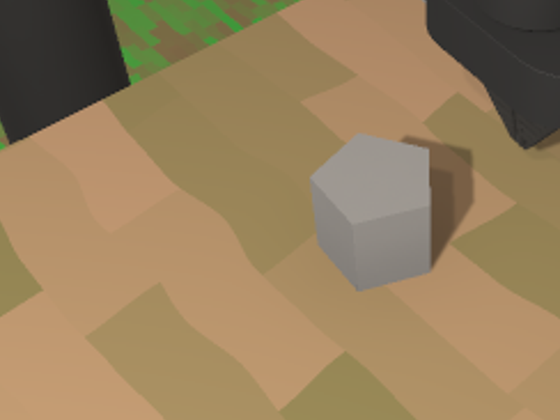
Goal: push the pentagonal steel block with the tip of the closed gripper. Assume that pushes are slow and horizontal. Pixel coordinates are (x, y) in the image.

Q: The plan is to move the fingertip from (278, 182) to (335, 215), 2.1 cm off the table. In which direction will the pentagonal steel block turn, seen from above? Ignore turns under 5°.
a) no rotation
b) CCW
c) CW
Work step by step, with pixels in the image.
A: In the image, it goes mostly right.
The center of mass is at (377, 211).
The push's line passes below the center of mass.
Pushing right, below the center of mass, turns it counterclockwise.
Answer: b
